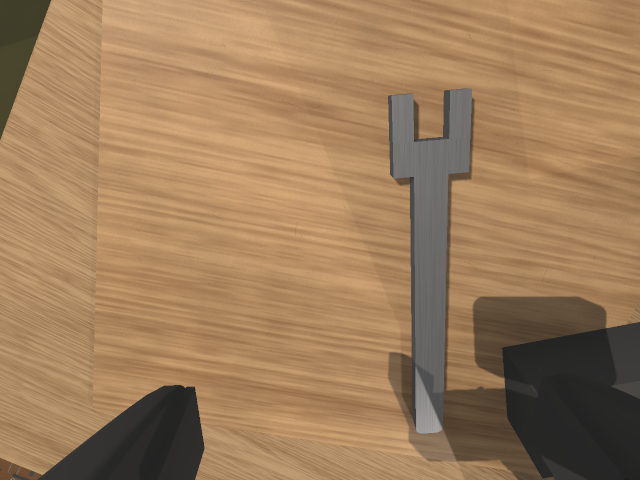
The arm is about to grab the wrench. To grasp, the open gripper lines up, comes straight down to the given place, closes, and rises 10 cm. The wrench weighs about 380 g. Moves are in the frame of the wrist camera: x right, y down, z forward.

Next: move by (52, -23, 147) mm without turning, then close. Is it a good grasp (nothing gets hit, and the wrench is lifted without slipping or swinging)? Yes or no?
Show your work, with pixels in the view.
Open fingertips: (362, 270) and (492, 266)
Their height above the table: 8 mm
Way in: clear.
The fingers overlap it by 3 mm from their tips.
Width at the pads: 18 mm
Once gripped, the pads press on it head-on.
Weight: about 380 g
Center of mass: (428, 269), 2 mm horizontally from the middle of where it's gripped
The pads can hold that.
Answer: Yes

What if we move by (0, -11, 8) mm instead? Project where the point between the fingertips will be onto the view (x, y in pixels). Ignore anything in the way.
(363, 355)

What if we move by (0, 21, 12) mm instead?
(362, 474)

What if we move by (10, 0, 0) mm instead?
(413, 412)

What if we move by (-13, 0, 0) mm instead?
(312, 412)
